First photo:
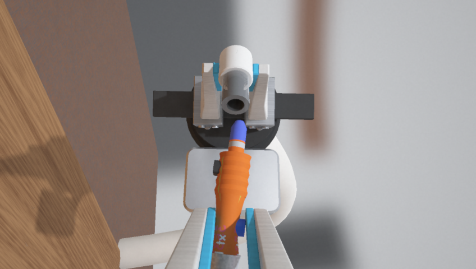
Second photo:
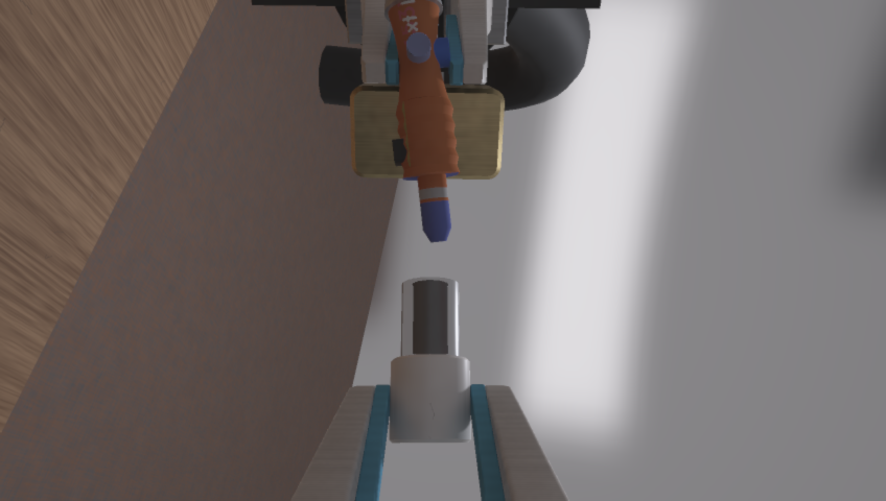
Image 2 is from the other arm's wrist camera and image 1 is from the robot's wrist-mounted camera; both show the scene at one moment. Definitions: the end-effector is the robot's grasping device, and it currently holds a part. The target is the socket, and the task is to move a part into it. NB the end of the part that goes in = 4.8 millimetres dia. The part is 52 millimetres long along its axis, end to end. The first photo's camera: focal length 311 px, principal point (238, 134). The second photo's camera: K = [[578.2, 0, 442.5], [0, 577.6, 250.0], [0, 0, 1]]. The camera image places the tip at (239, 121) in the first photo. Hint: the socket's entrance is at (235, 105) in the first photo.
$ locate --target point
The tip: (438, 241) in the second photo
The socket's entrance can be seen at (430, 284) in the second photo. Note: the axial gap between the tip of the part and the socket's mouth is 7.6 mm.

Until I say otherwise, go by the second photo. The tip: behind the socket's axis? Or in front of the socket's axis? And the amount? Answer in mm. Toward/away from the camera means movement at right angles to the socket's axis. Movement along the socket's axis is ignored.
0.6 mm behind
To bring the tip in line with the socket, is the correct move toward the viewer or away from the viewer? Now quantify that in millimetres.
0.6 mm toward
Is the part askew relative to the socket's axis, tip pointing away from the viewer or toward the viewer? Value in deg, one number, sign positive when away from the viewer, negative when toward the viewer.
19
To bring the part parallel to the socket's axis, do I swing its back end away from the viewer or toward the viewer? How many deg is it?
19° away
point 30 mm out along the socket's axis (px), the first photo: (234, 186)
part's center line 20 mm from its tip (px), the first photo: (231, 185)
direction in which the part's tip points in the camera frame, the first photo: [0.12, -0.94, 0.33]
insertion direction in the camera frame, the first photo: [0.00, -0.79, 0.62]
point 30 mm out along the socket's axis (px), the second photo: (430, 122)
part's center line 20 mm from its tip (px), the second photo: (425, 122)
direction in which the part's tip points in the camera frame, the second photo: [0.11, 0.99, 0.01]
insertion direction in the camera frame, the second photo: [0.01, 0.95, -0.32]
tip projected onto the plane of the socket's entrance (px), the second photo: (438, 285)
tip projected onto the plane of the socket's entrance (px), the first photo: (239, 104)
